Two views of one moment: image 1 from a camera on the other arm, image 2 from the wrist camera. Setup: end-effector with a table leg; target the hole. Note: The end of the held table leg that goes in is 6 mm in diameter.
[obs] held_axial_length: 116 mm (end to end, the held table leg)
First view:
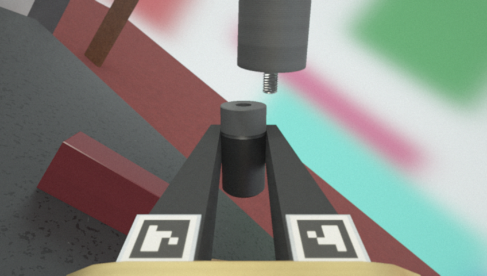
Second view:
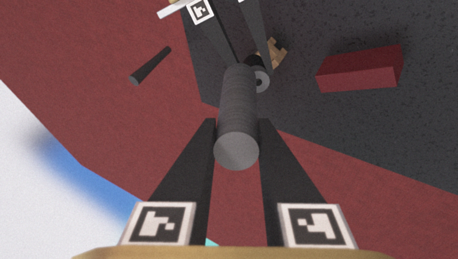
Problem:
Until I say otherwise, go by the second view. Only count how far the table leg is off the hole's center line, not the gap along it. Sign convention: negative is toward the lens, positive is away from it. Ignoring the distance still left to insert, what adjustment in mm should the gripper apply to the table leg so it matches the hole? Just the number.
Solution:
14
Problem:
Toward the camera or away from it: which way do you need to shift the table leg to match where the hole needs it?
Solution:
Away
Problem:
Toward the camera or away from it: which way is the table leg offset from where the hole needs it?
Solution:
Toward
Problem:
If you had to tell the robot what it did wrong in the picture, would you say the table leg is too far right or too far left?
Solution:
I'd say it's too far left.
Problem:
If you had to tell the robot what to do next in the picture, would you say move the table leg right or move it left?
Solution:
I'd say move it right.
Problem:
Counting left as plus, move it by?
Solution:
-14 mm
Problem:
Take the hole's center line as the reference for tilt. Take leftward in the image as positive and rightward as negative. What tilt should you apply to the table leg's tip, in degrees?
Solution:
2.5°
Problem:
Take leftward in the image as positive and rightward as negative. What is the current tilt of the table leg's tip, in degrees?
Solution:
-2.5°
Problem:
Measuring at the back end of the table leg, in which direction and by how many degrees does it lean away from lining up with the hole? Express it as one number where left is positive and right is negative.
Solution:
+2.5°
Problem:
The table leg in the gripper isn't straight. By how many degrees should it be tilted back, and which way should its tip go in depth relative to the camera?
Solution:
7.4°, tip toward the camera
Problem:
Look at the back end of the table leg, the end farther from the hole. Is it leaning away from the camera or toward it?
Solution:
Toward it
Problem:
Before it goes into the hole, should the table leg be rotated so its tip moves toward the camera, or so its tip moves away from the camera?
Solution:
It should be rotated so its tip moves toward the camera.
